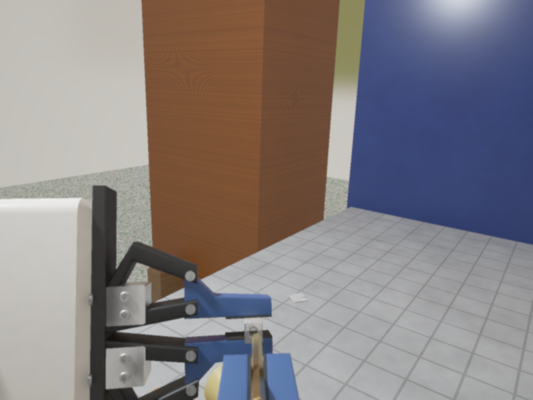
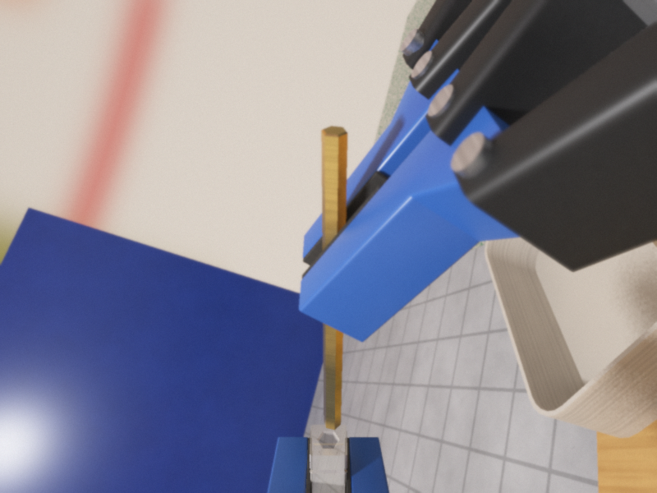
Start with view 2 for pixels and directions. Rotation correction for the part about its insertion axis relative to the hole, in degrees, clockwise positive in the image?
-15

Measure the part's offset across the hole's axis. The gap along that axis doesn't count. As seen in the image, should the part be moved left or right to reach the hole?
Left

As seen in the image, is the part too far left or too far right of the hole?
Too far right

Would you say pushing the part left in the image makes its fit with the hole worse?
No

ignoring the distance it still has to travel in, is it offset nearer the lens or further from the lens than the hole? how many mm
further from the lens, 1.4 mm
